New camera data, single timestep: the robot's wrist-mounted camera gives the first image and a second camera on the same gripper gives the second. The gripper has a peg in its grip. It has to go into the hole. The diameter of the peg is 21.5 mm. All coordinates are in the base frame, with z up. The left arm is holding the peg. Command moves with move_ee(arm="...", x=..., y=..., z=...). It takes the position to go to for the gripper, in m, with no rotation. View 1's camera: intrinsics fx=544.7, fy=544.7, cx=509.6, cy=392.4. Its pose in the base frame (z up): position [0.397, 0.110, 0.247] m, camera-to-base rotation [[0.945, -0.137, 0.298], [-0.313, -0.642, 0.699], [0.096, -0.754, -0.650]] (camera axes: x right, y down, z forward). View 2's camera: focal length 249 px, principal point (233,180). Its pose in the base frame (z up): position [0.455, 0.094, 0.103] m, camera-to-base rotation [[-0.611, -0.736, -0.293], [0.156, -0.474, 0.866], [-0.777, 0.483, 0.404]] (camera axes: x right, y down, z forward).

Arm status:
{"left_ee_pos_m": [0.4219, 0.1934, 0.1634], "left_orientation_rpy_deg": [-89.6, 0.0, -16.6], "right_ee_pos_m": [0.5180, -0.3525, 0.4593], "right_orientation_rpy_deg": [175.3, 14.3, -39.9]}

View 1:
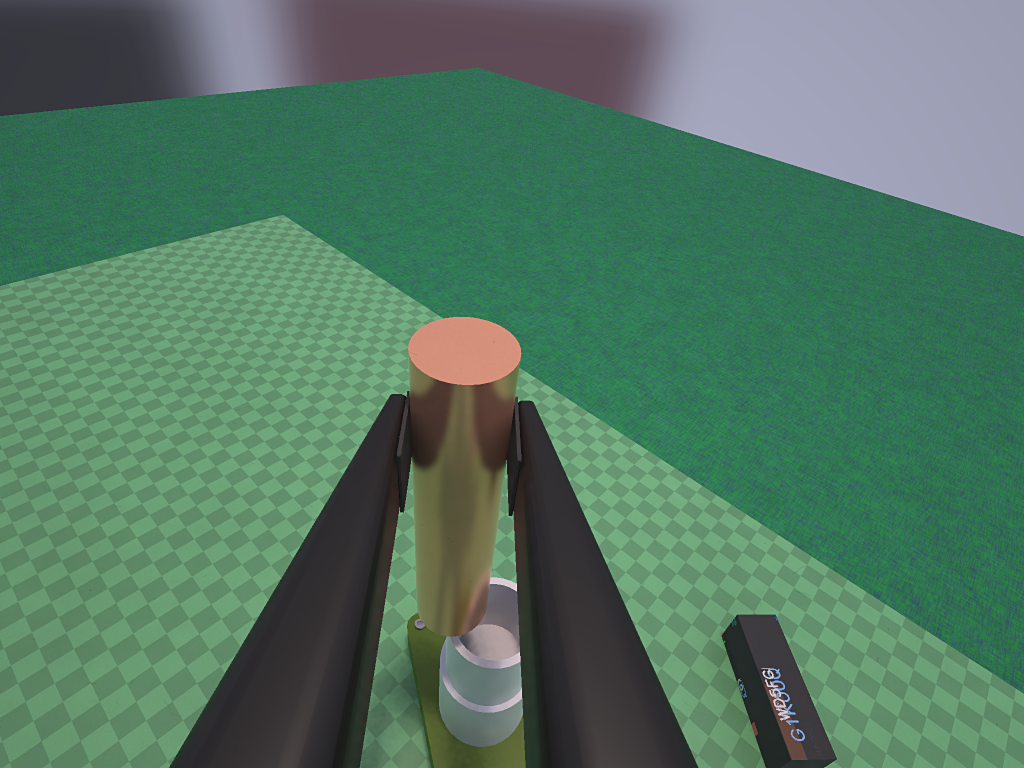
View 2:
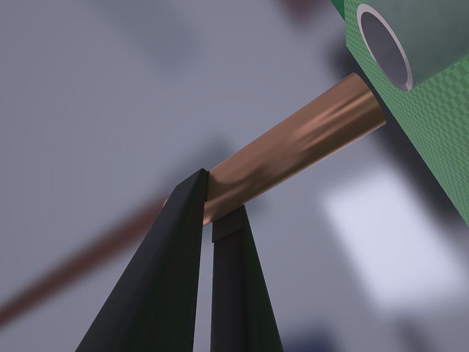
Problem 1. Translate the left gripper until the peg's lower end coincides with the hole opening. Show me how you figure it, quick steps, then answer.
Now at [0.4219, 0.1934, 0.1634]
Move by [0.0128, -0.0052, -0.0086]
x: 0.4219 + 0.0128 = 0.4347
y: 0.1934 - 0.0052 = 0.1882
z: 0.1634 - 0.0086 = 0.1548
Final answer: move_ee(arm="left", x=0.4347, y=0.1882, z=0.1548)
